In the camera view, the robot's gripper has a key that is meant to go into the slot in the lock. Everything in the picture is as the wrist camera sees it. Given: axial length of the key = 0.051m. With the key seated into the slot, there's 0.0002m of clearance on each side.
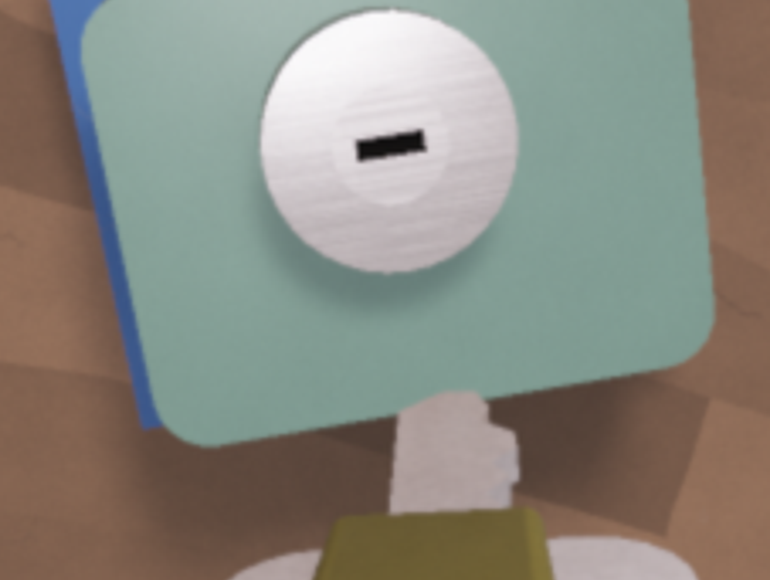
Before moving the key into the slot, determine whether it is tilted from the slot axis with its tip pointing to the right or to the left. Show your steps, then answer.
Tip at x=458, y=407
10 mm back along its center line: x=457, y=468
If it were straight, that would be at x=478, y=451
The difference has a component of 20.5 px to the left
At about 14.92 px/mm, that's 20.5 / 14.92 = 1.4 mm
Its tail end leans asin(1.4 / 10) = 8° that way, so its tip points to the right
Answer: Right

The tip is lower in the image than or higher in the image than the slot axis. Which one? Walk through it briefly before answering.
Tip at x=458, y=407, slot at x=390, y=145
Gap along the axis ≈ 89.5 mm
Pushed straight in, it lands at x=361, y=192
Its miss has a component of 45.7 px toward the bottom of the picture
Scale that way ≈ 8.31 px/mm
Offset = 45.7 / 8.31 = 5.5 mm
Answer: Lower

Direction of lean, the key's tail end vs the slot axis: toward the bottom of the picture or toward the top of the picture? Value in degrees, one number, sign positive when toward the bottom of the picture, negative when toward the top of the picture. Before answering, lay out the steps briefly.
Tip at x=458, y=407
10 mm back along its center line: x=457, y=468
If it were straight, that would be at x=478, y=451
The difference has a component of 16.6 px toward the bottom of the picture
At about 14.24 px/mm, that's 16.6 / 14.24 = 1.2 mm
Its tail end leans asin(1.2 / 10) = 7° that way, so its tip points toward the top of the picture
Answer: 7

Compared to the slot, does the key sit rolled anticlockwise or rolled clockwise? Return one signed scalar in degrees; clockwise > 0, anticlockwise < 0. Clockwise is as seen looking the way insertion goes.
4

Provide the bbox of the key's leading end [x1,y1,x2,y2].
[440, 390, 476, 424]

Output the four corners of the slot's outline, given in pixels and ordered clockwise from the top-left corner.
x=353, y=139, x=423, y=128, x=427, y=151, x=357, y=163

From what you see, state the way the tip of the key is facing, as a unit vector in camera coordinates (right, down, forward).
[0.02, -0.44, 0.90]

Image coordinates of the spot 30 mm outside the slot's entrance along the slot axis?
x=417, y=188
